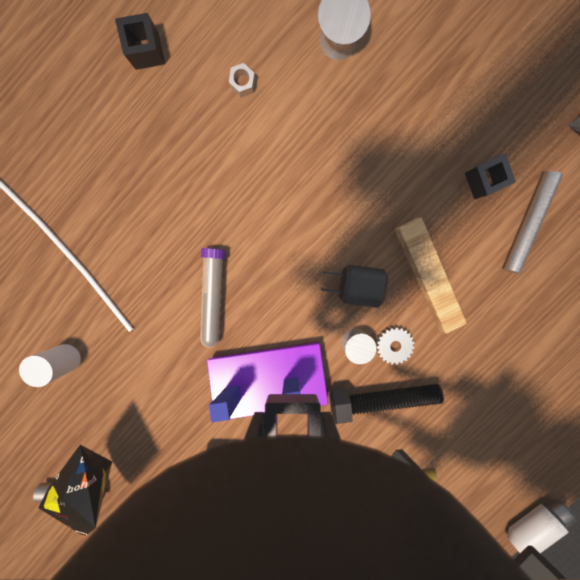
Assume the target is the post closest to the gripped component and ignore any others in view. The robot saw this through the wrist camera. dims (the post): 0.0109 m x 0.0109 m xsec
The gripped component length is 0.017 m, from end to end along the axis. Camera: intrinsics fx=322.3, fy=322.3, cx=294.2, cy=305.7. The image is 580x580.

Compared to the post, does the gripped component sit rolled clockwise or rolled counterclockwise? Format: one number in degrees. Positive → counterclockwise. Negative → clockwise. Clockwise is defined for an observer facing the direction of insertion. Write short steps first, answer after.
Across its leading end, its midline runs from [267, 419] to [317, 419]
Matched to the post, that would run from [267, 422] to [317, 415]
So it's rolled about 8° clockwise
So: -8
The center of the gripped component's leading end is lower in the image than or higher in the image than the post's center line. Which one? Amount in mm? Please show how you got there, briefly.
Leading end at [292, 419], post at [291, 401]
Gap along the axis ≈ 54.1 mm
Pushed straight on, it lands at [292, 390]
Its miss has a component of 11.7 px up in the image
Scale that way ≈ 1.66 px/mm
Offset = 11.7 / 1.66 = 7.0 mm
So: Higher, 7.0 mm
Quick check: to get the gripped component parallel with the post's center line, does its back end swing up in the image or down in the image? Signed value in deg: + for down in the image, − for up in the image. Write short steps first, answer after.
Leading end at [292, 419]
10 mm back along its center line: [292, 426]
If it were straight, that would be at [292, 427]
The difference has a component of 1.0 px up in the image
At about 2.48 px/mm, that's 1.0 / 2.48 = 0.4 mm
Its back end leans asin(0.4 / 10) = 2° that way, so its leading end points down in the image
So: 2
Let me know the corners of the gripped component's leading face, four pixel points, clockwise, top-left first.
[267, 393], [317, 393], [317, 444], [267, 444]
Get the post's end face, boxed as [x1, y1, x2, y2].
[281, 391, 302, 412]
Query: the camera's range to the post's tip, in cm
20.3 cm
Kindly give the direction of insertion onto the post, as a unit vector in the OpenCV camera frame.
[-0.01, 0.03, 1.00]
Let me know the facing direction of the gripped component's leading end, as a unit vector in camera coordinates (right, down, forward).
[-0.01, 0.06, 1.00]
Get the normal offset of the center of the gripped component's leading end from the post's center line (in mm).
7.0 mm
